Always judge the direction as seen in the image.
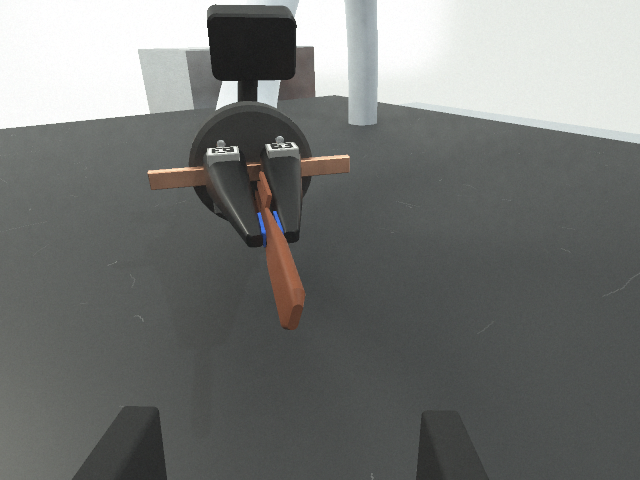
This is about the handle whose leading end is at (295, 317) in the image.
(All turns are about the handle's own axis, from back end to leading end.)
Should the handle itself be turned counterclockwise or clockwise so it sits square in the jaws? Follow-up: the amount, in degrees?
16.7° counterclockwise

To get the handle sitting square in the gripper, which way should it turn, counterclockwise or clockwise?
counterclockwise

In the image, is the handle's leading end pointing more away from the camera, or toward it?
toward
